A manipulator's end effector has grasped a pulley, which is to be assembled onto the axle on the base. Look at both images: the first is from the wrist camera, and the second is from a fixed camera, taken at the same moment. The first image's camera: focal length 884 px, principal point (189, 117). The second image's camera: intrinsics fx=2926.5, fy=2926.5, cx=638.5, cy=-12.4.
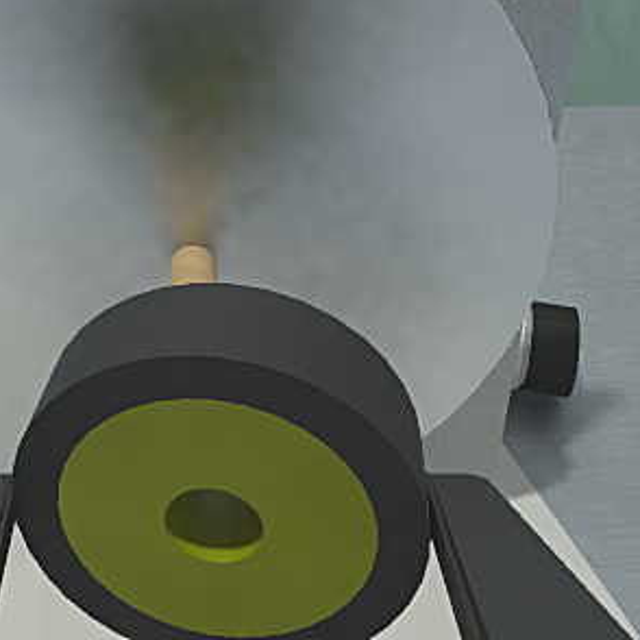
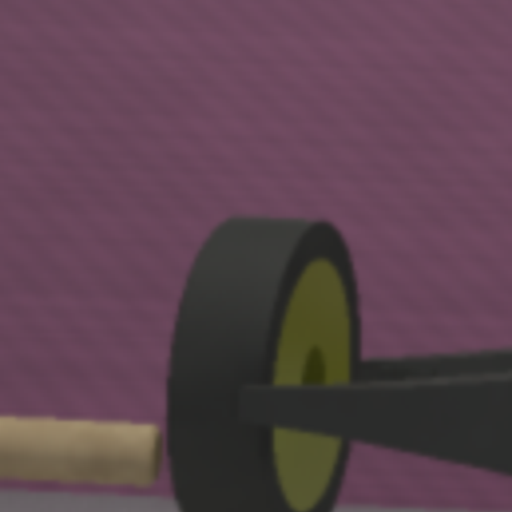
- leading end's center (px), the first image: (228, 436)
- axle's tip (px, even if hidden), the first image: (194, 456)
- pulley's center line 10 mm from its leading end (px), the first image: (218, 496)
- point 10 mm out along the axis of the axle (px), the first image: (194, 512)
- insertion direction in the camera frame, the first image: [0.00, -0.40, 0.92]
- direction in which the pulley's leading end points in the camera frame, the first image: [0.16, -0.40, 0.90]
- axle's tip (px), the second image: (157, 455)
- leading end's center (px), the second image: (221, 378)
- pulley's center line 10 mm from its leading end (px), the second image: (284, 382)
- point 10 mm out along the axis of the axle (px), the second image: (223, 459)
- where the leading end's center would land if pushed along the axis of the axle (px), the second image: (168, 375)
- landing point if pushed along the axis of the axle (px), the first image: (226, 393)

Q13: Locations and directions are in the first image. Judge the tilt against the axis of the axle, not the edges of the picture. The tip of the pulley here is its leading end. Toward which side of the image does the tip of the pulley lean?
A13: Right

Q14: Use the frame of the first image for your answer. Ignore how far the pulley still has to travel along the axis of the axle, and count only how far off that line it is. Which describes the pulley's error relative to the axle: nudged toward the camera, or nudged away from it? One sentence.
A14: It's nudged toward the camera.

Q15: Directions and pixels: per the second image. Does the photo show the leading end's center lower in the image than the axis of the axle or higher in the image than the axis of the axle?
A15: higher

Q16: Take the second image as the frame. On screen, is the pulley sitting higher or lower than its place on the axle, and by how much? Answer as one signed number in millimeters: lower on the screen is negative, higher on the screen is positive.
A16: +12 mm

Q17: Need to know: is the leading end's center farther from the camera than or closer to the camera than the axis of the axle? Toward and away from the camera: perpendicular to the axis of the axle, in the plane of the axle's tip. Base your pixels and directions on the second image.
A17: farther

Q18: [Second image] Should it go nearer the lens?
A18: Yes
